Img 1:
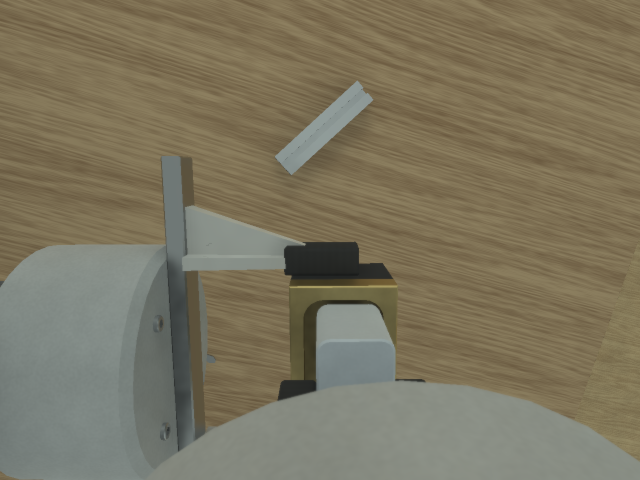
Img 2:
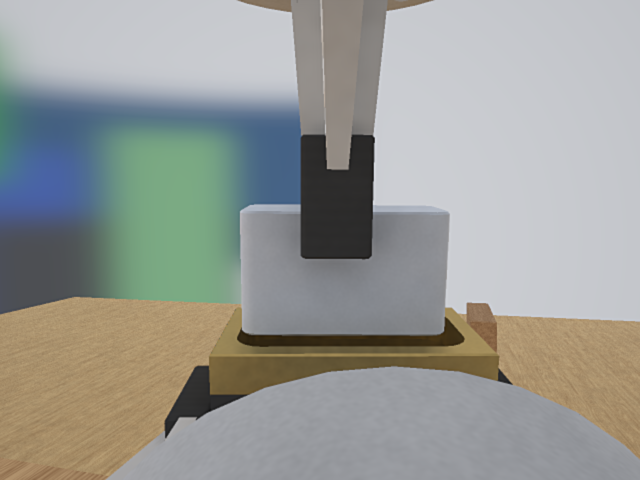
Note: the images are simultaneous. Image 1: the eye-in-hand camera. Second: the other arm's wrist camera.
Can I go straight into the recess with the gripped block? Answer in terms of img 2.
Yes. It's lined up and straight, so guide it straight in.

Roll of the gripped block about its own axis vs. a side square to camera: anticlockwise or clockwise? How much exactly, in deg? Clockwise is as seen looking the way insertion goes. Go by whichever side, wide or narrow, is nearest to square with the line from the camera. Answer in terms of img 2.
4° anticlockwise

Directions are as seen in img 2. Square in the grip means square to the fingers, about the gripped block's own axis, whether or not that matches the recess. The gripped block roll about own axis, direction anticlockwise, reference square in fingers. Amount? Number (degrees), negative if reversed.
0
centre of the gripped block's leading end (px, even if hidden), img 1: [348, 378]
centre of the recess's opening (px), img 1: [343, 382]
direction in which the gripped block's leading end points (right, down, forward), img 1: [0.00, -0.16, 0.99]
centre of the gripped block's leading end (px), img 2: [341, 322]
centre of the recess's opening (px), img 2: [348, 327]
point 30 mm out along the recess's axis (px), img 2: [350, 197]
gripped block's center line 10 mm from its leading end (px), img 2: [342, 280]
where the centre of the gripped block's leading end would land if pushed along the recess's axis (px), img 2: [341, 325]
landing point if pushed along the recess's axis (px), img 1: [348, 377]

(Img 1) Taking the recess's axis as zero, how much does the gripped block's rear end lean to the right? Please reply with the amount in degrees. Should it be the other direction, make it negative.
0

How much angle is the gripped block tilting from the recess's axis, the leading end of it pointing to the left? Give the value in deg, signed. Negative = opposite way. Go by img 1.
0
